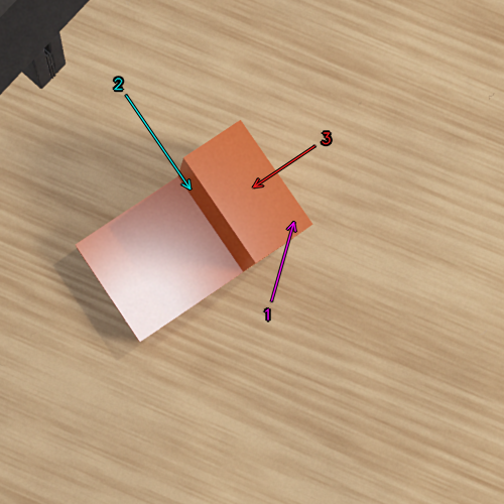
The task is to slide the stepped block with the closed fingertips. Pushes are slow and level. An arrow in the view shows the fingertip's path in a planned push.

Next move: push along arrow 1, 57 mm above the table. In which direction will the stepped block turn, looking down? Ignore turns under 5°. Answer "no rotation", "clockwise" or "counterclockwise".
counterclockwise
